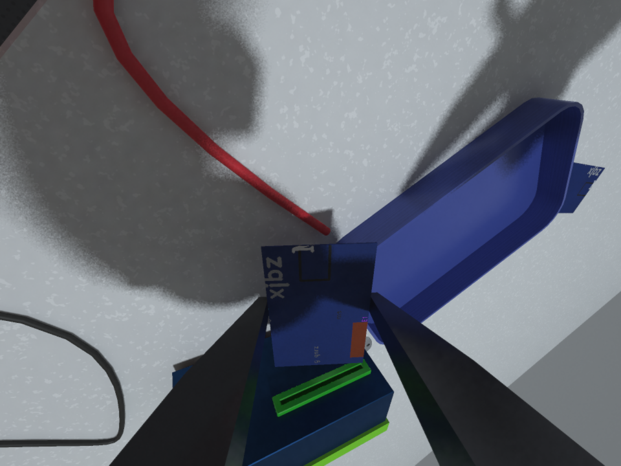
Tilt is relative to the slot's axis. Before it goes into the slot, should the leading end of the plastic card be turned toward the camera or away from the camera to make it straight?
away
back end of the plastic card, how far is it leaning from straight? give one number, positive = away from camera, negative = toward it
+4°
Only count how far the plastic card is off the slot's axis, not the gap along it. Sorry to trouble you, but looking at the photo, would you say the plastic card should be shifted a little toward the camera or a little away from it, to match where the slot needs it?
toward
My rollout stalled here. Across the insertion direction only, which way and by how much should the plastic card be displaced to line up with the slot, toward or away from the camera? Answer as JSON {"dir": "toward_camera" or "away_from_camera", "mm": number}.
{"dir": "toward_camera", "mm": 6}
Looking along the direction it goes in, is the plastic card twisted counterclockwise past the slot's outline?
No.
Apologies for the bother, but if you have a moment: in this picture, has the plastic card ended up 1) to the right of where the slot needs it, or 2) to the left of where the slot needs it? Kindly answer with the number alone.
2
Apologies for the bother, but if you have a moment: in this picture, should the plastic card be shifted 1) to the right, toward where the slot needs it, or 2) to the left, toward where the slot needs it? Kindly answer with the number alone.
1
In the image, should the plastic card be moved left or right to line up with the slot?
Right
